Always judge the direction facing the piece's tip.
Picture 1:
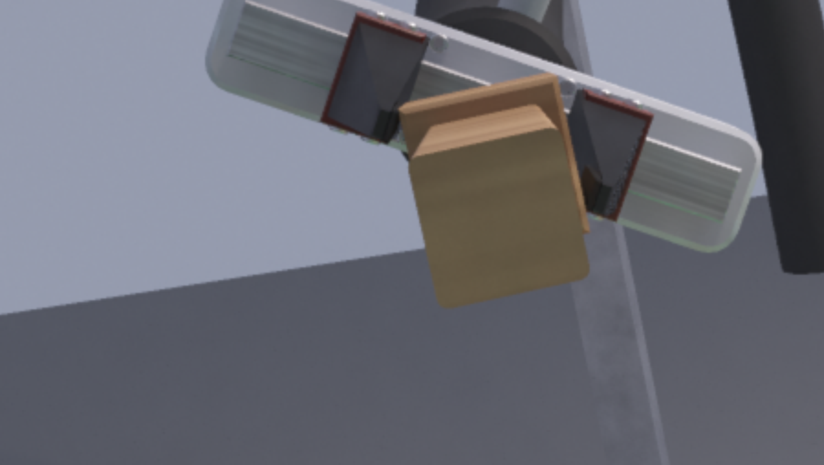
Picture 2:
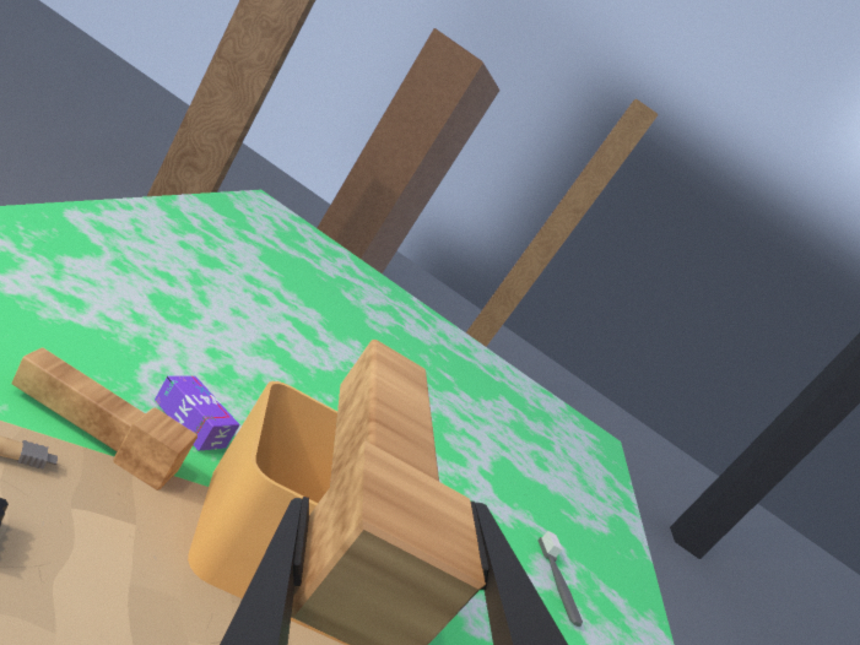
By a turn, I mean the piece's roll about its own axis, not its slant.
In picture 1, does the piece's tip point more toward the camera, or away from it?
toward
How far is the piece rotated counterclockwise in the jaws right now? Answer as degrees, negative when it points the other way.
31.0
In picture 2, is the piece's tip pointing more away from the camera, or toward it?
away
